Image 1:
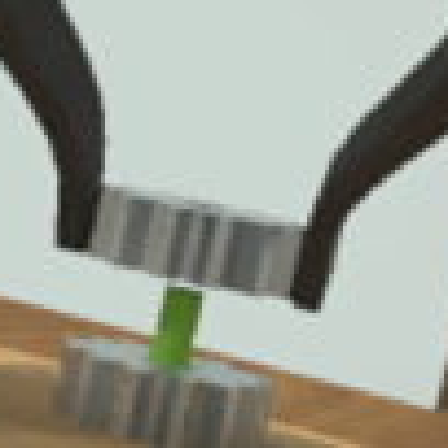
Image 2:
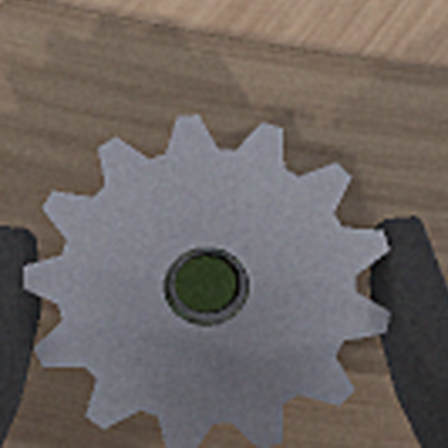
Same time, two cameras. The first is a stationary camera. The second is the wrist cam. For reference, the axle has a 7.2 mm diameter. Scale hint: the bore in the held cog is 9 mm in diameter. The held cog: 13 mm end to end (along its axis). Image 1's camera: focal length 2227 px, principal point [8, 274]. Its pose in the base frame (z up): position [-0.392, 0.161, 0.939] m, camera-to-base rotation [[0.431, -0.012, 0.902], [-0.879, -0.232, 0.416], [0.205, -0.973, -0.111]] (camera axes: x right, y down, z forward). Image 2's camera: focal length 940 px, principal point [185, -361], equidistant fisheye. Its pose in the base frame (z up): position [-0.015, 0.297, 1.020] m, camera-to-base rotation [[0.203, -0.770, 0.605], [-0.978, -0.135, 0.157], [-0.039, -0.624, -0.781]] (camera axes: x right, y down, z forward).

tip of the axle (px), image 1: [185, 289]
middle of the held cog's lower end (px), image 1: [190, 274]
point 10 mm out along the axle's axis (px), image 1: [196, 235]
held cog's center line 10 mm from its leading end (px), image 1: [202, 220]
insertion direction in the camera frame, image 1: [-0.20, 0.97, 0.11]
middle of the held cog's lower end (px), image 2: [208, 285]
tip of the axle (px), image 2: [205, 284]
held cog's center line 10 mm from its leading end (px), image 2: [207, 286]
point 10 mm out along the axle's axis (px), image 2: [203, 285]
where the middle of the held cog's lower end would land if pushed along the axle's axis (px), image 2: [209, 284]
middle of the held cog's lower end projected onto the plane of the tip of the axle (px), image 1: [187, 290]

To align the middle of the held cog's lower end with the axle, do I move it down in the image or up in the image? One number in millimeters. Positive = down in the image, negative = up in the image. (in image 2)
-0.1

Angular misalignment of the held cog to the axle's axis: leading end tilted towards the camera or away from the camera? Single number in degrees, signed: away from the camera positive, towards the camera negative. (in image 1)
0

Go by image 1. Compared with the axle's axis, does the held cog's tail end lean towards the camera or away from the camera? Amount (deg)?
0 deg
